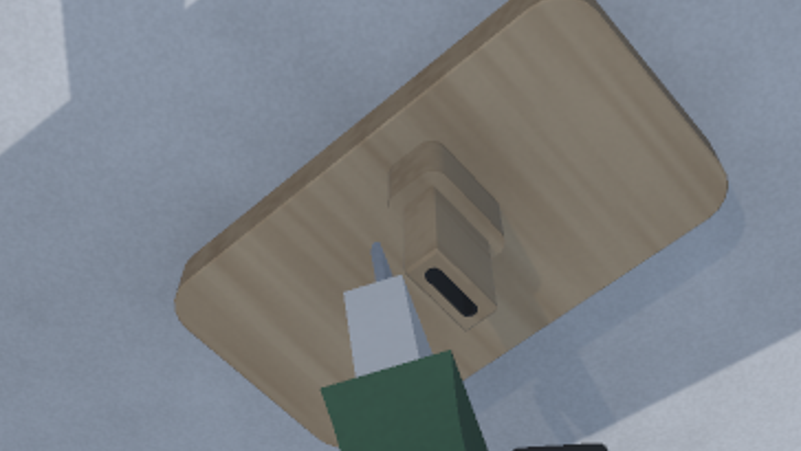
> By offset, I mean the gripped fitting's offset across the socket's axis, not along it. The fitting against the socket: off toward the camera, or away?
toward the camera

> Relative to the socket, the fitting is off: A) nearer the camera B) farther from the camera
A

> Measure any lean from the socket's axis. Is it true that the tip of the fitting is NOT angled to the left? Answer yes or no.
no

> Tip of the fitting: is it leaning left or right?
Left.

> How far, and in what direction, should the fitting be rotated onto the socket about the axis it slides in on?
24.4 degrees counterclockwise

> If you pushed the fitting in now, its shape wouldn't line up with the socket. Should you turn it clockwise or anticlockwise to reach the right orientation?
Turn it anticlockwise.

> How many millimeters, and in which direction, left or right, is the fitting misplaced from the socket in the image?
7.8 mm, left

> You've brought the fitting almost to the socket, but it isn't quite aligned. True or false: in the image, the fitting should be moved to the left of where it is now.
False

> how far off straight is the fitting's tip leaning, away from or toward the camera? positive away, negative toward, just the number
-7.5°

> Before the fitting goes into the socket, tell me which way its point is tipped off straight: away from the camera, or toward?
Toward

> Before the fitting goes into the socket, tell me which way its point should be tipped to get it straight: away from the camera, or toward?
Away
